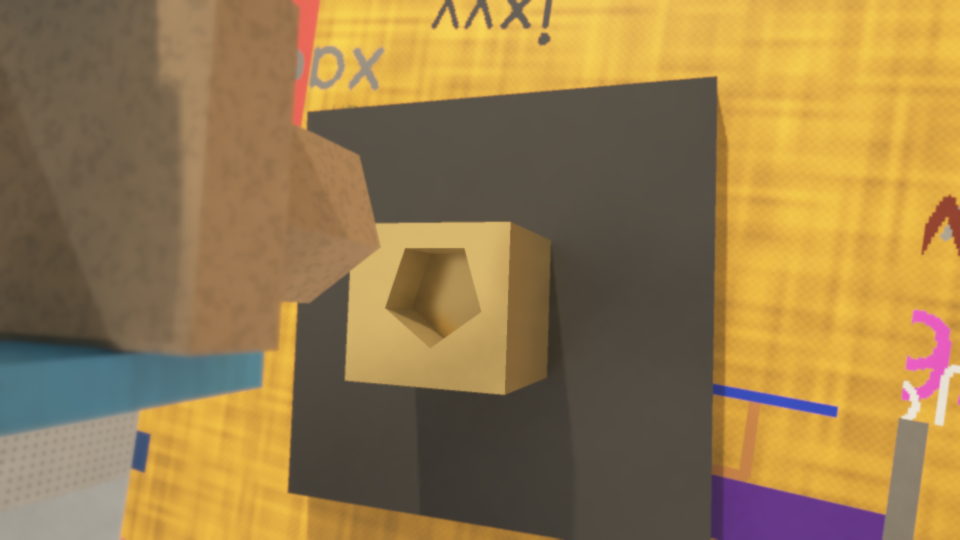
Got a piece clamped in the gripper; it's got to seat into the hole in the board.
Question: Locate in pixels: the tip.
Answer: (313, 222)
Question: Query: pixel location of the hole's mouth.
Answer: (432, 292)
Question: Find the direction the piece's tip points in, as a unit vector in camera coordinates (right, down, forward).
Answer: [0.35, 0.08, 0.93]
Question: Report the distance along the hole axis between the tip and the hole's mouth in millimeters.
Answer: 72.3 mm
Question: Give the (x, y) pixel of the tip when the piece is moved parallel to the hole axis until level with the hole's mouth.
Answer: (465, 256)
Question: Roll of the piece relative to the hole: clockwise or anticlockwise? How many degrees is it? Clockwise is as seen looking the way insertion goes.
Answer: 0 deg
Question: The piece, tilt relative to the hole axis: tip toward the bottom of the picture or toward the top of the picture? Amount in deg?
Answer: 1 deg down
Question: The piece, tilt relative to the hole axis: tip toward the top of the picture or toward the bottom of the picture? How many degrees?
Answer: 1 deg down
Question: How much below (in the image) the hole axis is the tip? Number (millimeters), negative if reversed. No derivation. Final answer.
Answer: -11.3
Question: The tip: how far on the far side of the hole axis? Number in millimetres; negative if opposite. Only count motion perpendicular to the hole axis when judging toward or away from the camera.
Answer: -8.4
